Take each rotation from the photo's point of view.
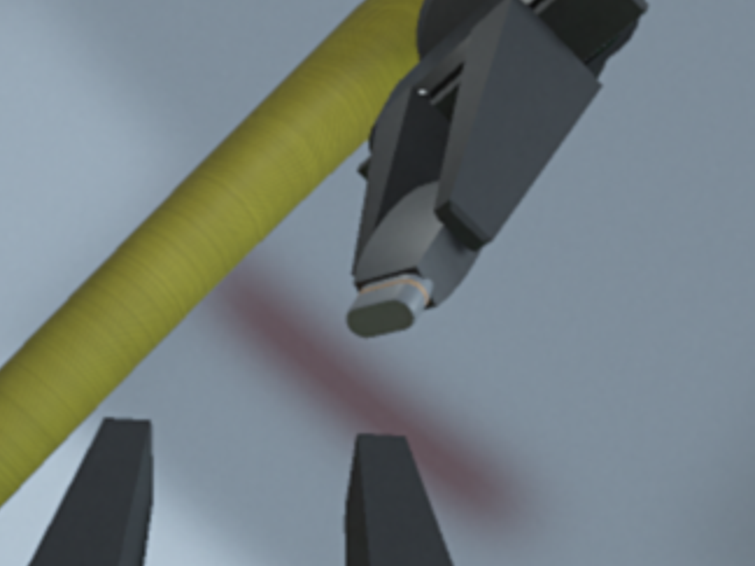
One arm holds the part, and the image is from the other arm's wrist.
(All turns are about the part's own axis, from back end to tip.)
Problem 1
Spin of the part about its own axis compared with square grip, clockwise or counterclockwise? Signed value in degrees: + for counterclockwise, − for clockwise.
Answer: -19

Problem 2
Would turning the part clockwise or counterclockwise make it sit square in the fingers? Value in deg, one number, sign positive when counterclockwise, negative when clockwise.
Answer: 19
